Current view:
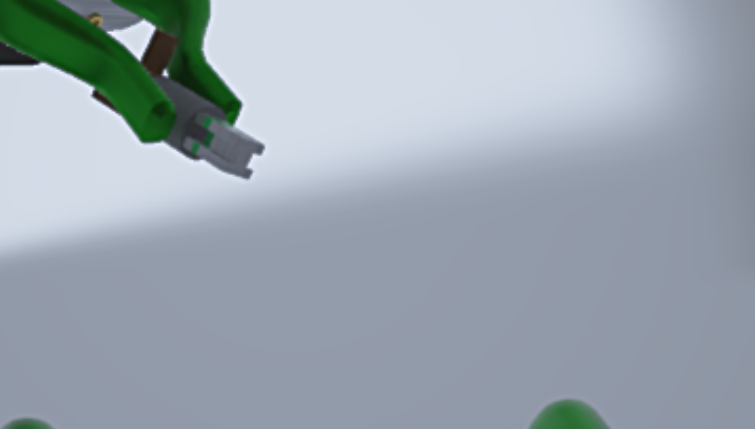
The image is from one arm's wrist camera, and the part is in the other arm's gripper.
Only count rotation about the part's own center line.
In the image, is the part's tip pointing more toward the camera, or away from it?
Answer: Toward

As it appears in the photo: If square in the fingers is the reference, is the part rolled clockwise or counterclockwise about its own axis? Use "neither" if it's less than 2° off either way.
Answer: Clockwise

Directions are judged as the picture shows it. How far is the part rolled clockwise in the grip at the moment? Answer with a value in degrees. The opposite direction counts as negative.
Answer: 17.4

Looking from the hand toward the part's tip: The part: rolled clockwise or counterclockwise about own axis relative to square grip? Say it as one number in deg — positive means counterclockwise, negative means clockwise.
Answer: 17.4
